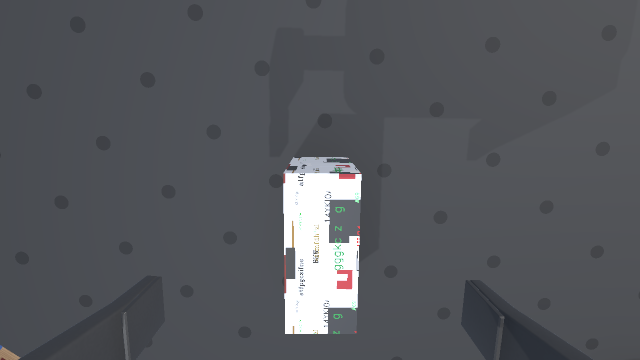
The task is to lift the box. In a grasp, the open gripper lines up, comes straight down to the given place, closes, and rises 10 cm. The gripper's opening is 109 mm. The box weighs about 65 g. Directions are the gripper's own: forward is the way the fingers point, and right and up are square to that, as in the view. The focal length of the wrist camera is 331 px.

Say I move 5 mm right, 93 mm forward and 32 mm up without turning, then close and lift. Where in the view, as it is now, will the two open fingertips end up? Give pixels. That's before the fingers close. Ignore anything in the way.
(237, 172) and (411, 175)

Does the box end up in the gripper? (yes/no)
yes
